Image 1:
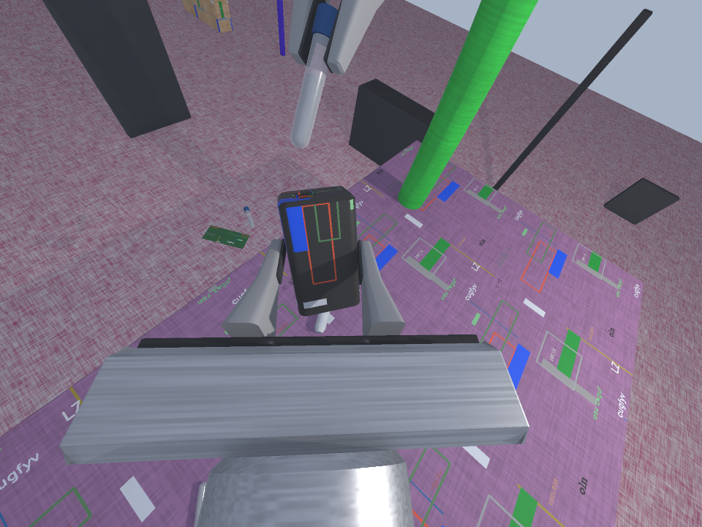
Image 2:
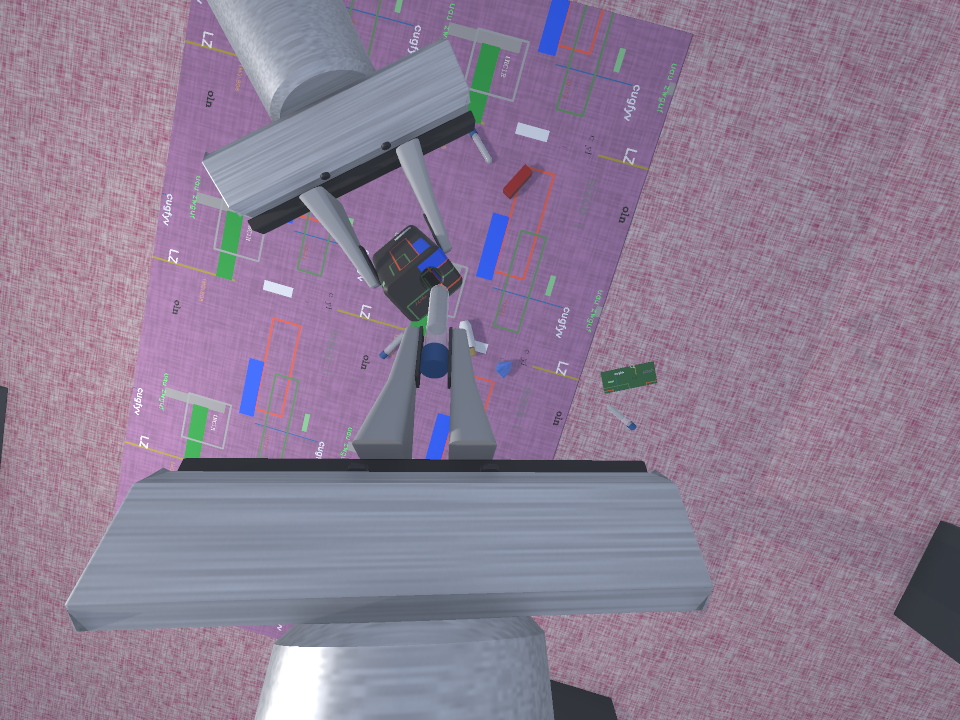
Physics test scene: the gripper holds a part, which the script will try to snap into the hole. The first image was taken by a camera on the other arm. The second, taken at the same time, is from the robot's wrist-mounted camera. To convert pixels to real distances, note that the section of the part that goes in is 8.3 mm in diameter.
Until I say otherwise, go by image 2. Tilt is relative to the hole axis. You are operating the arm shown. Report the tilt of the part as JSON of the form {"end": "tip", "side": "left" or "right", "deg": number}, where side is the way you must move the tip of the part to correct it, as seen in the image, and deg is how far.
{"end": "tip", "side": "left", "deg": 17}

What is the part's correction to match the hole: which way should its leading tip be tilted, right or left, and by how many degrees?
Left, 17 degrees

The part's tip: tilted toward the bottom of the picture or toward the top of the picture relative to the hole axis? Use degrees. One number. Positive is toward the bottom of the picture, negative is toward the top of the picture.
-16

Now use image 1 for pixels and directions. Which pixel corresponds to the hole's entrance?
(303, 195)

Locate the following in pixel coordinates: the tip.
(297, 148)

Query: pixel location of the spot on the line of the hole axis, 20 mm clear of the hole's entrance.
(297, 149)

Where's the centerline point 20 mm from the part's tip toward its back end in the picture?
(309, 97)

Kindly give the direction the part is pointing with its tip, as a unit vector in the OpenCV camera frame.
[-0.32, 0.90, 0.30]

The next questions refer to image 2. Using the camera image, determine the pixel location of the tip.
(439, 288)

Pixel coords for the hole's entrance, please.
(432, 278)

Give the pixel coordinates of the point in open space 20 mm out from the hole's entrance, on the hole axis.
(441, 291)

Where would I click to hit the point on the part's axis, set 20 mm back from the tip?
(437, 317)

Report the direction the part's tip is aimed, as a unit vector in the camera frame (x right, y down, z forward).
[-0.04, -0.73, 0.68]

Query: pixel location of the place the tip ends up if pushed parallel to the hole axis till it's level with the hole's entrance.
(429, 275)

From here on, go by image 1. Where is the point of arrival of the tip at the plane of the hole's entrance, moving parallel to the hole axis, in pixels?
(304, 196)

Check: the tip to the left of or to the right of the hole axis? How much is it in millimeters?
0.2 mm right
